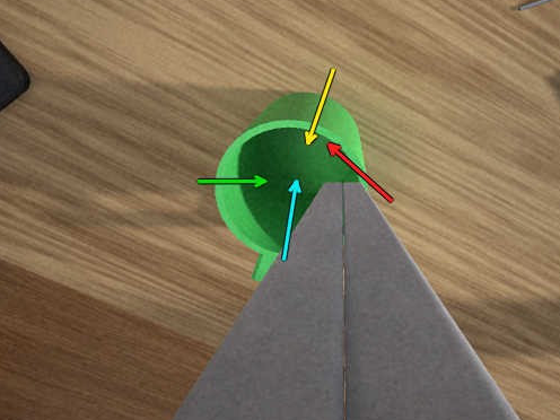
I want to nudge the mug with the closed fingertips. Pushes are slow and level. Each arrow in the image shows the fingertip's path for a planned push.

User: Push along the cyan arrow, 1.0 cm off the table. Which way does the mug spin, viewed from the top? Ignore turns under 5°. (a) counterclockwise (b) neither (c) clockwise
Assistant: b
